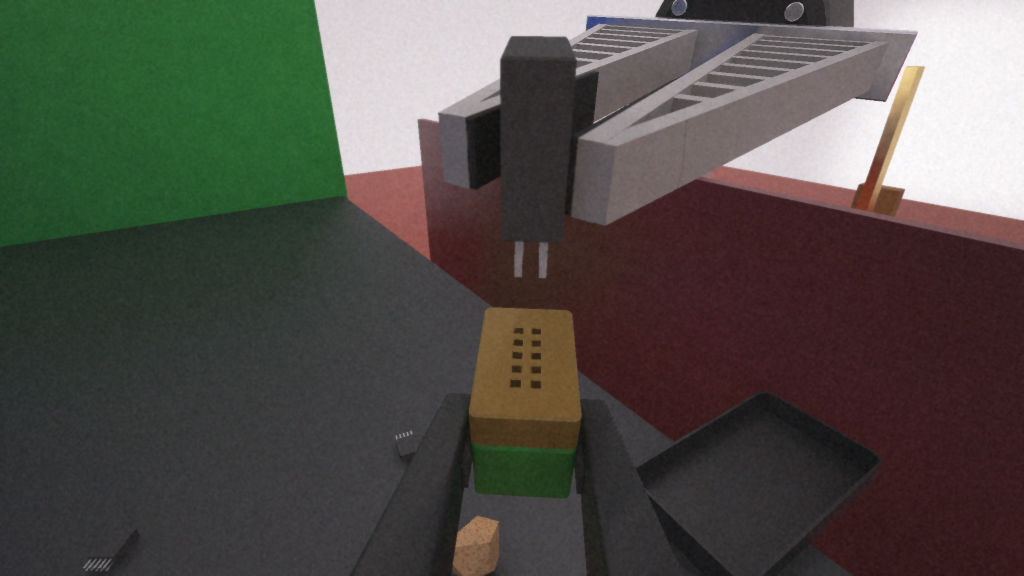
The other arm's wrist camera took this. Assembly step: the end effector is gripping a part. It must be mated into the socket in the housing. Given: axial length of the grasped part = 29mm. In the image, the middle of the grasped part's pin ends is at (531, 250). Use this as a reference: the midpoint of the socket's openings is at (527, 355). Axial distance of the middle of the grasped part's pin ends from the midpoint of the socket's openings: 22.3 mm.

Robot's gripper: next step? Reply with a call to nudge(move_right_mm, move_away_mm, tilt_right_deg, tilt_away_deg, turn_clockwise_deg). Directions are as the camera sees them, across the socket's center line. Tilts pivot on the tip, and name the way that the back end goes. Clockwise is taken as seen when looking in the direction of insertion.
nudge(-0.1, -0.2, 0, 0, 0)
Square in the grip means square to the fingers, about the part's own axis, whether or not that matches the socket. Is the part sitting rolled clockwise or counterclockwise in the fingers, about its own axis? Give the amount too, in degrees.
counterclockwise, 30°
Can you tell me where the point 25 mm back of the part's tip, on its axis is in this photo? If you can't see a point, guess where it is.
(537, 78)
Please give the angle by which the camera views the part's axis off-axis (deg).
59°
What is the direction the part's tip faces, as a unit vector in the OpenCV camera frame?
[-0.01, 0.82, 0.58]
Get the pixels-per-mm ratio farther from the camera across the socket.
3.8
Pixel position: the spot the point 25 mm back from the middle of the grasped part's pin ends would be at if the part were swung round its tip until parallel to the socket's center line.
(537, 78)
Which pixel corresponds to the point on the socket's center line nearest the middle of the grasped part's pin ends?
(530, 251)
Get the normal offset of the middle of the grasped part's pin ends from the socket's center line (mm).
0.2 mm
